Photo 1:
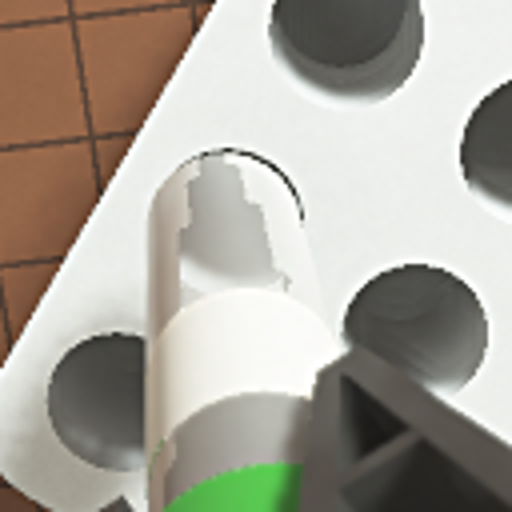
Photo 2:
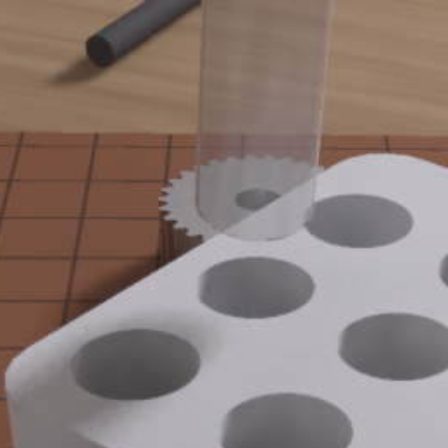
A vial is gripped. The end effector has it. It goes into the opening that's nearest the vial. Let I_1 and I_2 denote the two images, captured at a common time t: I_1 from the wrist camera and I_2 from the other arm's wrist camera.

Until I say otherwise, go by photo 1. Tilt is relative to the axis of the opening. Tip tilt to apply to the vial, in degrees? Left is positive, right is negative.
-5.1°

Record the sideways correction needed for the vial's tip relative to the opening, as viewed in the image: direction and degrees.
Right, 5.1°

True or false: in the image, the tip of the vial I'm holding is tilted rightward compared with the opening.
False

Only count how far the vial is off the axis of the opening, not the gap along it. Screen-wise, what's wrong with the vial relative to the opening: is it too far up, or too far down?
It's too far up on the screen.

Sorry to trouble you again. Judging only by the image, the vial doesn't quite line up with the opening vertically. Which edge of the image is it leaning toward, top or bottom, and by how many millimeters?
Top, 2 mm

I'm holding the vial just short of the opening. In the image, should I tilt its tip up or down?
Down

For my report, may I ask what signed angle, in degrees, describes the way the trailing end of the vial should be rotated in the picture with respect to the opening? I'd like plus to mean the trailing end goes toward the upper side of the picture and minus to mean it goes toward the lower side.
+5.1°

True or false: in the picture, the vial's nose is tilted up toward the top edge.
True
